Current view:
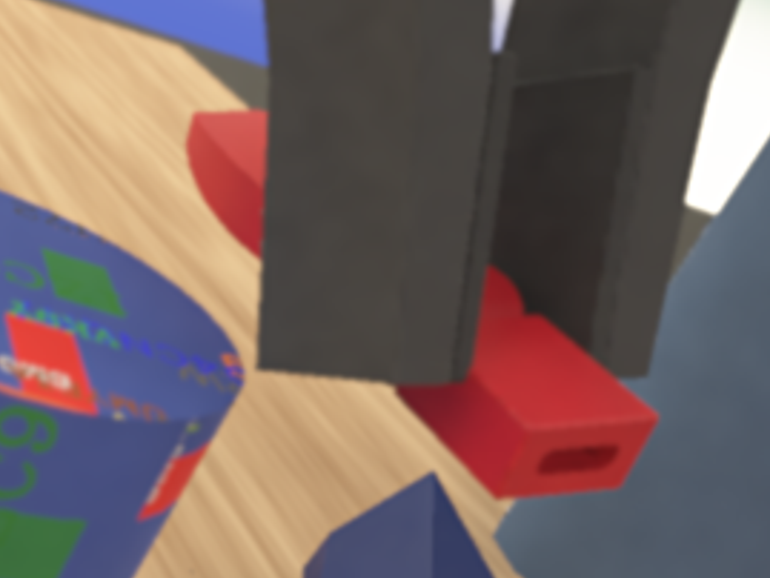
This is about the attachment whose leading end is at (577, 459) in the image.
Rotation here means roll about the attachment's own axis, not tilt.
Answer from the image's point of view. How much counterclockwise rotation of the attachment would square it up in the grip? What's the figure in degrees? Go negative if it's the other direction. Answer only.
-9

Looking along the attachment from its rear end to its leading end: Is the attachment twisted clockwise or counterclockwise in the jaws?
clockwise

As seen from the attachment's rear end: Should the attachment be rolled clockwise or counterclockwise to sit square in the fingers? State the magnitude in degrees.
9° counterclockwise

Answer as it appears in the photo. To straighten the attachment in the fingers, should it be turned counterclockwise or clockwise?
clockwise
